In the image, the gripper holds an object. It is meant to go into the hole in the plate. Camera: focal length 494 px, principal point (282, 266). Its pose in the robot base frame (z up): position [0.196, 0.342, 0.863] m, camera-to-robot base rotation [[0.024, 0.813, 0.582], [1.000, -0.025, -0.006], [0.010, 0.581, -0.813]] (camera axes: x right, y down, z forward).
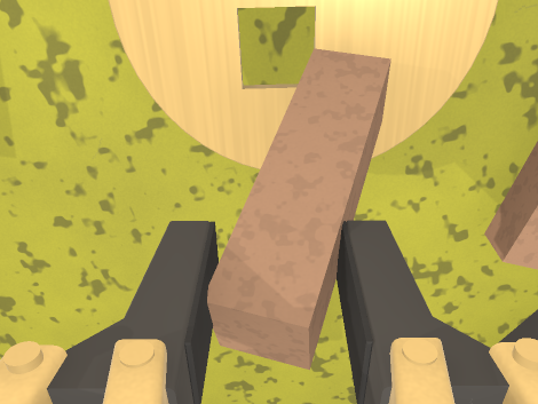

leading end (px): (349, 86)
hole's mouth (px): (277, 49)
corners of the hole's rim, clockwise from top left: (236, 8), (315, 5), (314, 87), (242, 89)
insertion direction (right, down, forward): [-0.01, -0.58, 0.81]

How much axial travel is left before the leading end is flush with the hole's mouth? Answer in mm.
Can't tell exactly from nearly end-on: roughly 0 to 11 mm. A look from the side would settle it.
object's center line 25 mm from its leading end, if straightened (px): (363, 118)
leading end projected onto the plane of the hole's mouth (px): (346, 79)

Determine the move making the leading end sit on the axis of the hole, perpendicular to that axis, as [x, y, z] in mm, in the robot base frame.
[-8.4, -19.1, 0.0]

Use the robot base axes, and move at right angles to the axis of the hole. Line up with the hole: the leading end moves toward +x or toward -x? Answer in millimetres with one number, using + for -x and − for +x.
8.4

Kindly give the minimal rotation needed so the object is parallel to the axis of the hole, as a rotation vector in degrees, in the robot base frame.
[-19, -22, 0]

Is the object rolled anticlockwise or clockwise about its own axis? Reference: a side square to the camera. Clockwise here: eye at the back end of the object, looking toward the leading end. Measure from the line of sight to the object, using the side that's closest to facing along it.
anticlockwise

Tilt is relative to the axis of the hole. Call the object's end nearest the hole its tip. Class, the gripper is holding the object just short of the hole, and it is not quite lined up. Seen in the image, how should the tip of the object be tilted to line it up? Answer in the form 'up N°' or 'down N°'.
down 22°

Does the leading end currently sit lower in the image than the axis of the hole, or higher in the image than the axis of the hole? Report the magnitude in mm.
8.0 mm lower

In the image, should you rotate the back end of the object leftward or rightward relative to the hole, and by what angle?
Rightward, 18°

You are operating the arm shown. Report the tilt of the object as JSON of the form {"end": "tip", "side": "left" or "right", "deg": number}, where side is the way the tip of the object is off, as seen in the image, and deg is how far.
{"end": "tip", "side": "right", "deg": 18}
